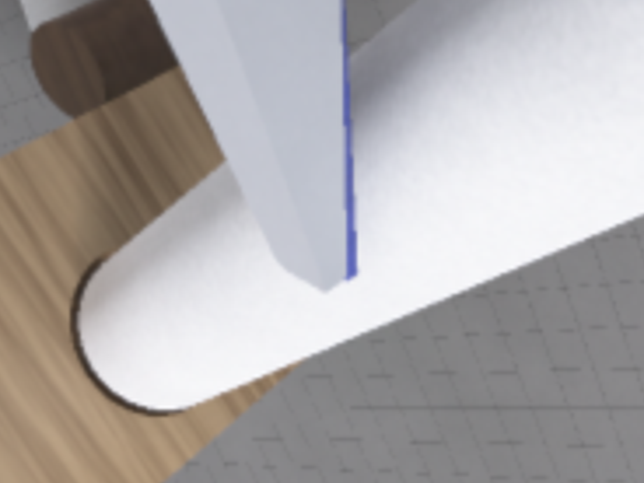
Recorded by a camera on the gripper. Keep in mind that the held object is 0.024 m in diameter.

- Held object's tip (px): [163, 326]
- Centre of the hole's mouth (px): [152, 328]
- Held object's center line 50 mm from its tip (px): [329, 224]
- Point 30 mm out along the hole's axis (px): [276, 282]
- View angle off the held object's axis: 24°
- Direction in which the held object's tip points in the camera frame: [-0.54, 0.22, 0.81]
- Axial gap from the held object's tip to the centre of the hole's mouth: 4 mm
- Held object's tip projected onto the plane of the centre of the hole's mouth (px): [148, 331]
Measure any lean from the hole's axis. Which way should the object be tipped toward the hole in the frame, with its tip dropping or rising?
rising
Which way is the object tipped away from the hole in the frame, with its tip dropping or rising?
dropping
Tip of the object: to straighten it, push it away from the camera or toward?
Toward
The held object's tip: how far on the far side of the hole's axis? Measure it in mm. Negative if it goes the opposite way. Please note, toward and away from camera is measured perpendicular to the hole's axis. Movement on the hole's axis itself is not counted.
-1
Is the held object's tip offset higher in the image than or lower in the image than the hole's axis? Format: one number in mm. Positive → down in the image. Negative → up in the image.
0
